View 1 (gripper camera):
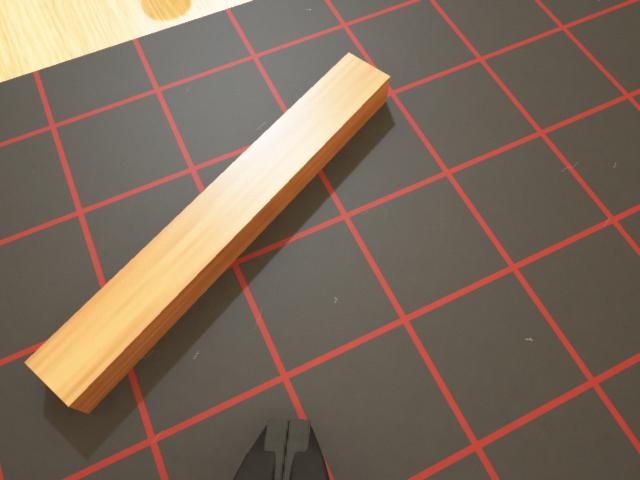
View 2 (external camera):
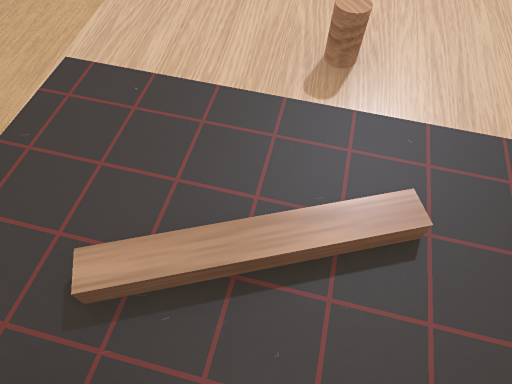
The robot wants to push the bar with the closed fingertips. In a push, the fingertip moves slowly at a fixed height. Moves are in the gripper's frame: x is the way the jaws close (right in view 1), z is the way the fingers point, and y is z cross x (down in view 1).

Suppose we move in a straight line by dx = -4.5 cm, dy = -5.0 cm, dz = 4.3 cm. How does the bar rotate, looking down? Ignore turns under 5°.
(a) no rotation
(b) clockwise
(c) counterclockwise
b

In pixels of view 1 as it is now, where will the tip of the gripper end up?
(172, 236)
